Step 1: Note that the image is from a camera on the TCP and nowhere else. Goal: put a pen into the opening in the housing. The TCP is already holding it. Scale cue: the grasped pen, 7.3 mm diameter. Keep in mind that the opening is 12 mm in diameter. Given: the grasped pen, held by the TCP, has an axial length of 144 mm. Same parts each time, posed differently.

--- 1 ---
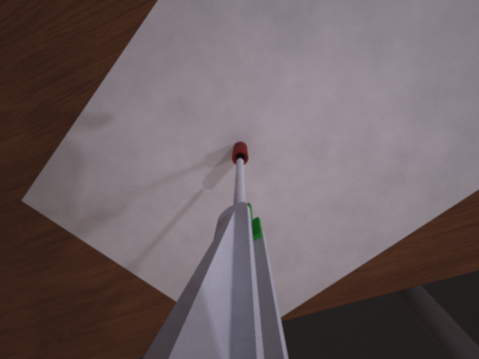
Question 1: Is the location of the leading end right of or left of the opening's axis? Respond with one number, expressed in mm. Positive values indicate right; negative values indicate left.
0.0

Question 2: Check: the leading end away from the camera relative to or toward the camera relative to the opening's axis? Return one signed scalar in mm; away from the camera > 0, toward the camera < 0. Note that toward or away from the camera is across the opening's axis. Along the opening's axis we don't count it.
0.0
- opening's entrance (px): (240, 158)

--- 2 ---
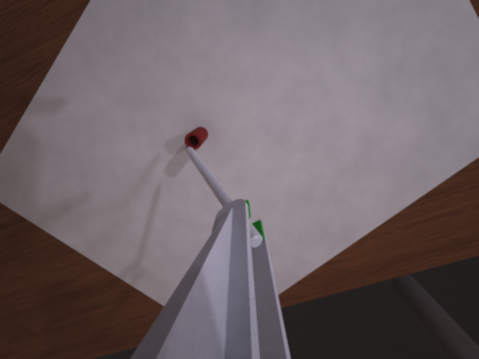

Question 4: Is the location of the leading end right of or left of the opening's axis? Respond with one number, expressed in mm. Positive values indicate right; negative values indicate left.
-4.9

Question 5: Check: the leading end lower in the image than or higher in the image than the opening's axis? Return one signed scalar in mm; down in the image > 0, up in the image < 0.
2.4
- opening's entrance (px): (193, 141)

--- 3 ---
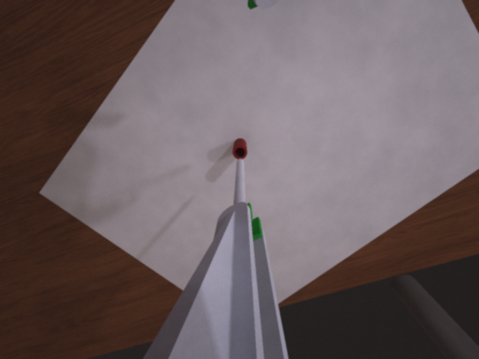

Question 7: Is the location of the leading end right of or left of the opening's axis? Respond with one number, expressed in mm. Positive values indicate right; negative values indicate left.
0.6

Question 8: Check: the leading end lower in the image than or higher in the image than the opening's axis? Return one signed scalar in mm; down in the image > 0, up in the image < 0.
-0.3
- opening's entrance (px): (239, 152)

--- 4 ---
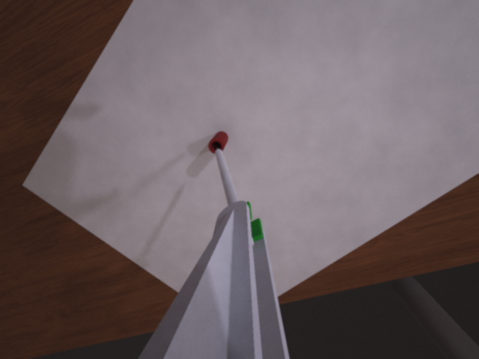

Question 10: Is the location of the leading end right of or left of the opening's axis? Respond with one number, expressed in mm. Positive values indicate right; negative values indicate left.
4.1

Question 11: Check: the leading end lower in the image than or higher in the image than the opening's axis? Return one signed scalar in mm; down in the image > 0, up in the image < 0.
-2.2
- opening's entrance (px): (216, 146)

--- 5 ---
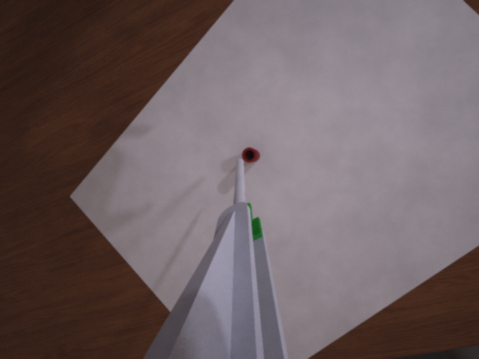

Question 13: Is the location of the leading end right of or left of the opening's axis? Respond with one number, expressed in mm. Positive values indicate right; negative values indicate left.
-6.4

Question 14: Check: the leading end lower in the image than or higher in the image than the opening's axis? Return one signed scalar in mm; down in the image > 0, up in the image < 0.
3.8
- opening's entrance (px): (249, 155)

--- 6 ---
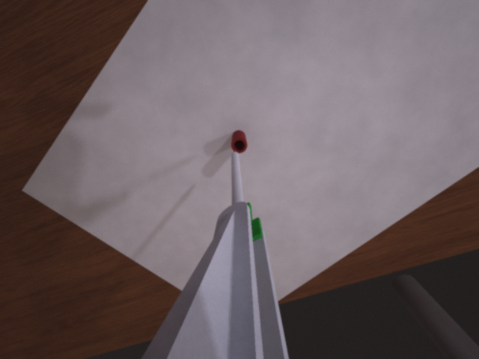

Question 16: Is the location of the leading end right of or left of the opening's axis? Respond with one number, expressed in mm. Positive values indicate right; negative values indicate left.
-5.0

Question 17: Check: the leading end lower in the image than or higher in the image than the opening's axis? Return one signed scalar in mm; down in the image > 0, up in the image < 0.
2.7
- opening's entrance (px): (239, 145)

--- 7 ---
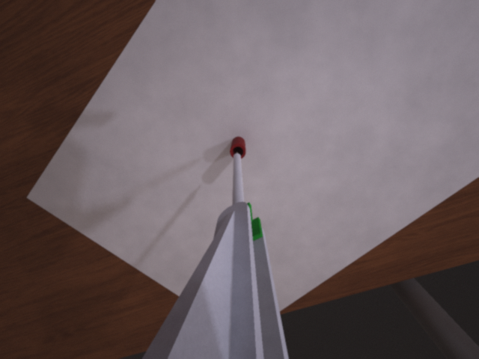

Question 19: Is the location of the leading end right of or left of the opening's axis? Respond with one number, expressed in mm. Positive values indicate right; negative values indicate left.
-0.9

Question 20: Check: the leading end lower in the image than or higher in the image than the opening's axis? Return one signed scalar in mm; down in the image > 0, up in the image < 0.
-1.4
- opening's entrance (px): (237, 151)

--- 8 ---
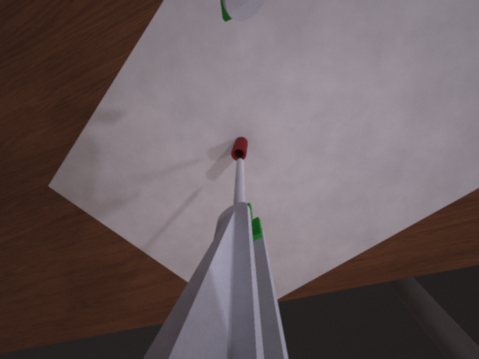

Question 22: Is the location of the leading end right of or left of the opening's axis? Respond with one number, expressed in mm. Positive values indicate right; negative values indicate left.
2.5

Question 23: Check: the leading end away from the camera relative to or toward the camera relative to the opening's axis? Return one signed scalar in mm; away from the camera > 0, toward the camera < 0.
-2.1
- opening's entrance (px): (238, 154)
